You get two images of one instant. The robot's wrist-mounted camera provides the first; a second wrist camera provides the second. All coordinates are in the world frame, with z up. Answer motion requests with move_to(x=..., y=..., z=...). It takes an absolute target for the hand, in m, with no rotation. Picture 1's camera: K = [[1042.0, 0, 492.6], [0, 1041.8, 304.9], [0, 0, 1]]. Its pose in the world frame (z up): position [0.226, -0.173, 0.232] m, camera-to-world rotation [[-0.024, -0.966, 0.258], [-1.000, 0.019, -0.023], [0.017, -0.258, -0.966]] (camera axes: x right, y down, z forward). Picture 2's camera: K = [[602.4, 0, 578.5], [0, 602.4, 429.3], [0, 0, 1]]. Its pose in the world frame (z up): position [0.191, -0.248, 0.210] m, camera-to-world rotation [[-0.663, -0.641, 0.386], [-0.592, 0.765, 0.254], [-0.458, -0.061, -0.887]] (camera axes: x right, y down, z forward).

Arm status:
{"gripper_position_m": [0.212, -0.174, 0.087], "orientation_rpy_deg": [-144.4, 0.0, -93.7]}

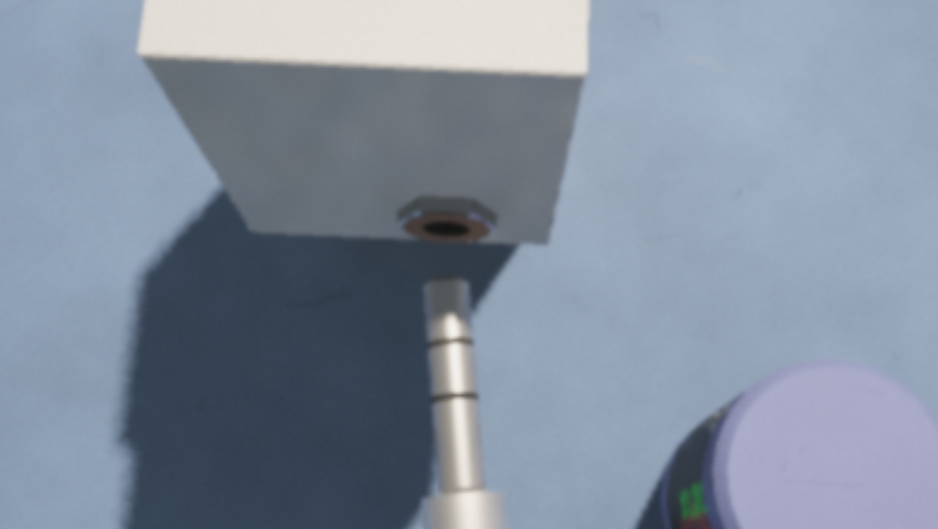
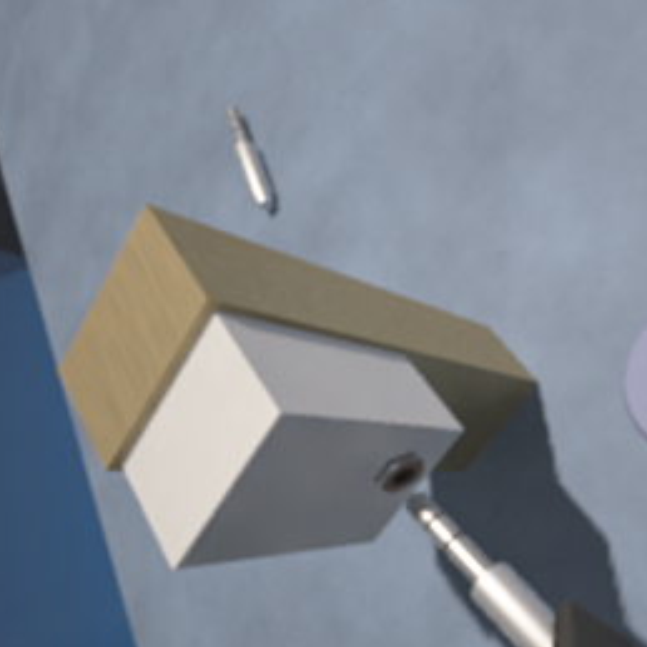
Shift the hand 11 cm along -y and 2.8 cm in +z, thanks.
move_to(x=0.212, y=-0.284, z=0.115)

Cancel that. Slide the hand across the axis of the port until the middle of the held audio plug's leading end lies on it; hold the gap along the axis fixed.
move_to(x=0.212, y=-0.174, z=0.084)
